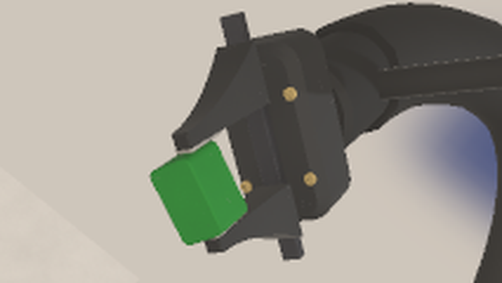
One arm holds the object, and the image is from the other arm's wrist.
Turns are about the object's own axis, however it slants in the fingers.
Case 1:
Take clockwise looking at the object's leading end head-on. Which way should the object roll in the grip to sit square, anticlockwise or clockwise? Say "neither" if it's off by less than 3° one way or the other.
clockwise
